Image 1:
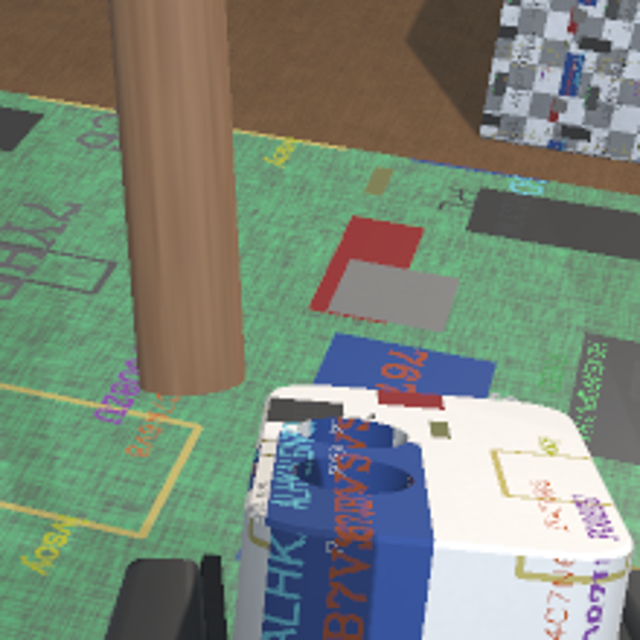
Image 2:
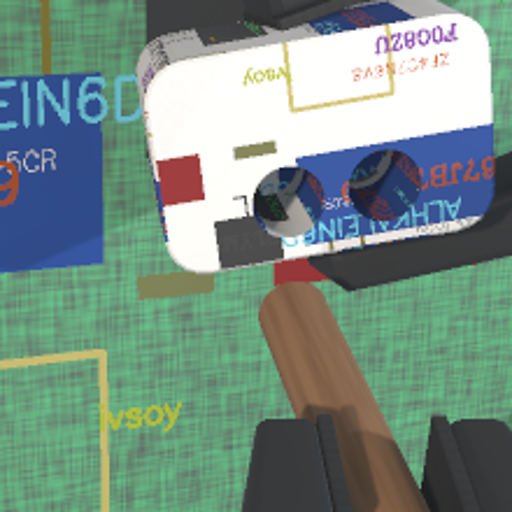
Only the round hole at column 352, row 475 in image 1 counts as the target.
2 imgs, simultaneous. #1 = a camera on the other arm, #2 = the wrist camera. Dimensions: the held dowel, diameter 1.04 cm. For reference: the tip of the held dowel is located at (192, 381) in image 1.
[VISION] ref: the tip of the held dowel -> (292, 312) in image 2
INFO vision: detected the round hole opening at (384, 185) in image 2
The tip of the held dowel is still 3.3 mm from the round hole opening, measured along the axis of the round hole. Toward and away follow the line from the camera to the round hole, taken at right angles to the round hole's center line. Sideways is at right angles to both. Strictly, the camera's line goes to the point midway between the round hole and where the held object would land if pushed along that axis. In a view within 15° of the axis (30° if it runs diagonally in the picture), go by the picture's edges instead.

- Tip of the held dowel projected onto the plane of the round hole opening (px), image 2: (289, 305)
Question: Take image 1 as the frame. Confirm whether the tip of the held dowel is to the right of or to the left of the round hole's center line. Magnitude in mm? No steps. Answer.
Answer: Left, 15.4 mm
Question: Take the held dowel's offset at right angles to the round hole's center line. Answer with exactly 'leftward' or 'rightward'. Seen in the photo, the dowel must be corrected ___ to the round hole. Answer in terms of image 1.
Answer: rightward
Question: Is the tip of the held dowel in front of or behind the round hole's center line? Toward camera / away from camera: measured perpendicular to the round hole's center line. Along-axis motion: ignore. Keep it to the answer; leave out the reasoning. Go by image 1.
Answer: Behind
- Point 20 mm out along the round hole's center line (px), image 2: (417, 224)
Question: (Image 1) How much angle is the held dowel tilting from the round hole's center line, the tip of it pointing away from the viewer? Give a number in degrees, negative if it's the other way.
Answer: 2
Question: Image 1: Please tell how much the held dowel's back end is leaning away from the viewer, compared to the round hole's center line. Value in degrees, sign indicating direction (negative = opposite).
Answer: -2
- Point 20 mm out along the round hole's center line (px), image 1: (377, 245)
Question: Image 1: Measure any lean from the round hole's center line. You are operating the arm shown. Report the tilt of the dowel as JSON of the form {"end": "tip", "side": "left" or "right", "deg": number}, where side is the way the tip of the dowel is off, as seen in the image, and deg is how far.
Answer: {"end": "tip", "side": "right", "deg": 8}
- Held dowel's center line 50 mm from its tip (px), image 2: (377, 505)
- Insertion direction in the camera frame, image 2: [-0.04, -0.44, 0.89]
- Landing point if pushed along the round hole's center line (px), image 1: (189, 414)
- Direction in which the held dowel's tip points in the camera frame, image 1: [0.08, 0.93, 0.37]
